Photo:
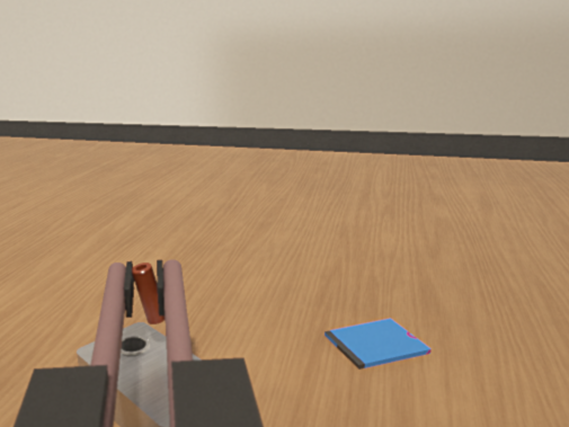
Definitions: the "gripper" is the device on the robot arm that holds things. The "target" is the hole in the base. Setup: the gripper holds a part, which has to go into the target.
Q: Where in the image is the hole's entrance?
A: (132, 343)
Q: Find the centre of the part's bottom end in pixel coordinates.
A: (157, 318)
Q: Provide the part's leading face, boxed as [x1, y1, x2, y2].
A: [147, 312, 167, 324]
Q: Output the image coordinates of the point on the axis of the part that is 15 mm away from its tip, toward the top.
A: (145, 282)
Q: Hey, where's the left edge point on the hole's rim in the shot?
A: (120, 344)
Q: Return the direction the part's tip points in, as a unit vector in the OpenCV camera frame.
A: [0.25, 0.90, 0.36]
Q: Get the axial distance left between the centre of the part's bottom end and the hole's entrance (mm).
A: 10.0 mm
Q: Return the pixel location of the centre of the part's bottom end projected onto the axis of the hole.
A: (131, 319)
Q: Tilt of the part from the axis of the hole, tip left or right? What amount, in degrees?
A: Right, 12 deg
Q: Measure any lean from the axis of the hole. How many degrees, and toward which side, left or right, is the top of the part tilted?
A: 12 degrees, left
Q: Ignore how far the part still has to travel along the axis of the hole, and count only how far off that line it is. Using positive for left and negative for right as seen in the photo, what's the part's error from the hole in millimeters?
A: -9.2 mm
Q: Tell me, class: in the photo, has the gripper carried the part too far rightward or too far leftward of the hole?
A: It has carried it too far rightward.
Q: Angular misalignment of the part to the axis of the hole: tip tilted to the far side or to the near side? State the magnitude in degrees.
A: 0 deg
